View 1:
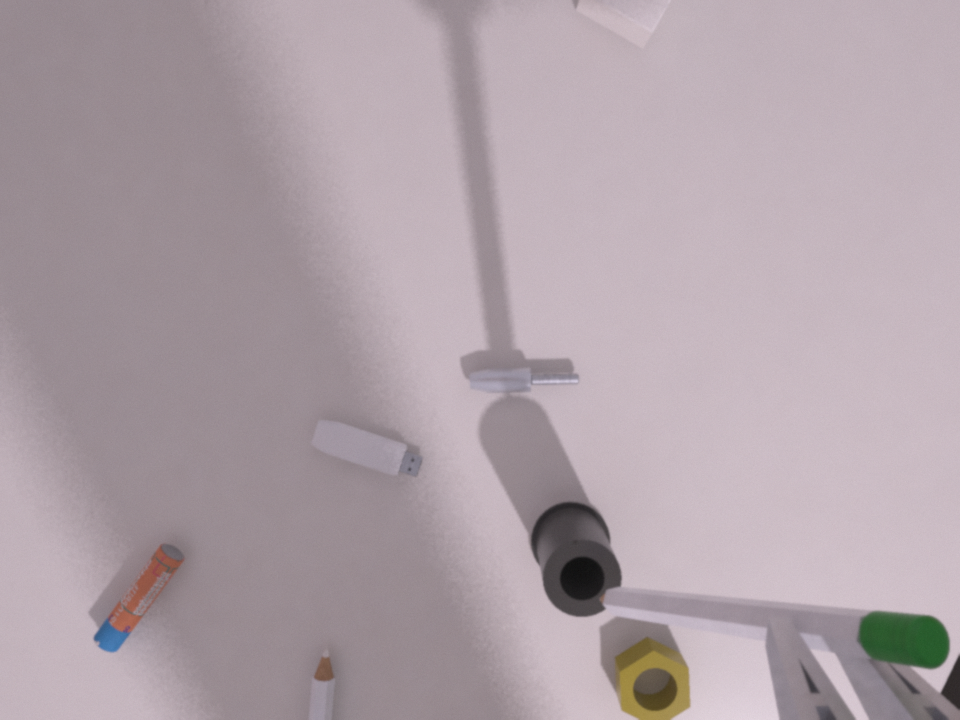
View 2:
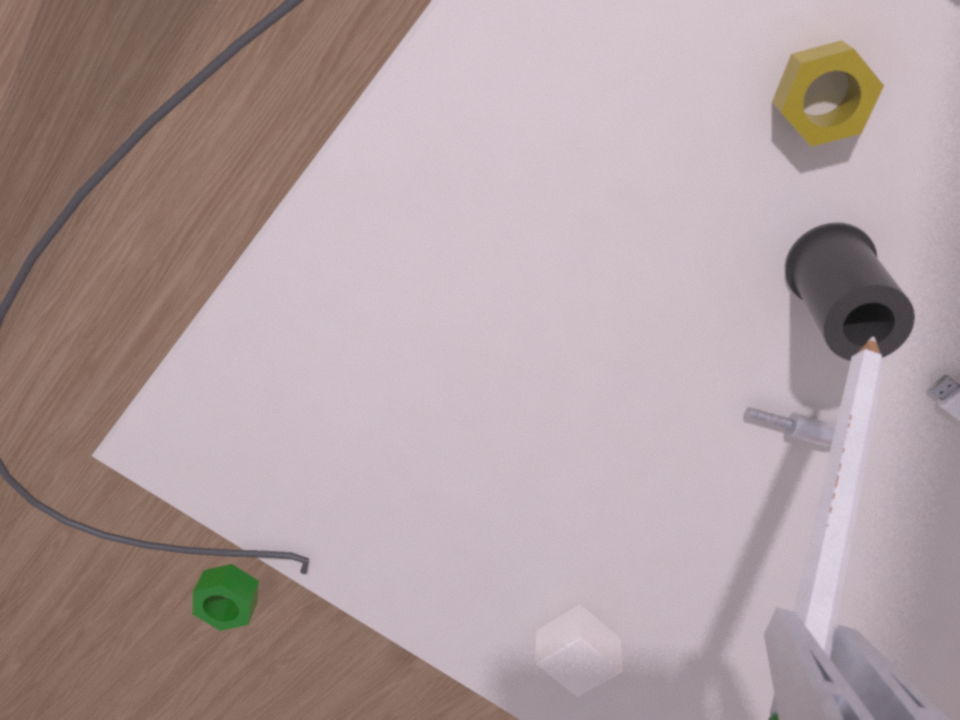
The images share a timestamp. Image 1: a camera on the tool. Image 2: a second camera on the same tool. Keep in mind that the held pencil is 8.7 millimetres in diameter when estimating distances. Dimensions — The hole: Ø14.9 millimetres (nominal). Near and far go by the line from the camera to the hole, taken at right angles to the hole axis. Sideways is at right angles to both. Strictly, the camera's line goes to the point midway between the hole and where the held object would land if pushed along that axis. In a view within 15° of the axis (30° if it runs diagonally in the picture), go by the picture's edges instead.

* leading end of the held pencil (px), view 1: (600,599)
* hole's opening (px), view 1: (582,578)
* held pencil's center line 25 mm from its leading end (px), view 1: (636,603)
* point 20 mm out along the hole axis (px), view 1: (588,599)
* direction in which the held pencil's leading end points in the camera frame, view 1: [-0.29, 0.21, 0.94]
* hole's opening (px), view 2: (868,324)
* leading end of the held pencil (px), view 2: (872,338)
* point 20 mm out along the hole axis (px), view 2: (890,358)
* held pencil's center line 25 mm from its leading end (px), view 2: (861,394)
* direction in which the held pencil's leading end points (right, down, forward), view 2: [0.42, -0.61, 0.68]
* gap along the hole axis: 14.2 mm
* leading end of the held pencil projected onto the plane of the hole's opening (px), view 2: (858,315)
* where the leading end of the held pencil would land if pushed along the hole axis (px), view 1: (595,583)

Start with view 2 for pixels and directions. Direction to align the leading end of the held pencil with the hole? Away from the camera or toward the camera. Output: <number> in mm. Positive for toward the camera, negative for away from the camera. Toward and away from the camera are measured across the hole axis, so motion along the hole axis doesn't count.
-4.7

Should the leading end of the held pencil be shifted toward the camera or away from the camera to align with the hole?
away

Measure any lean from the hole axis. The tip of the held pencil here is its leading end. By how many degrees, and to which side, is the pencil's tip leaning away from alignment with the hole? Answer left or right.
23 degrees, right

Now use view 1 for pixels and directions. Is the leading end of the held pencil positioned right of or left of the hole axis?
right

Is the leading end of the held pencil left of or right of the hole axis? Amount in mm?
3.6 mm right
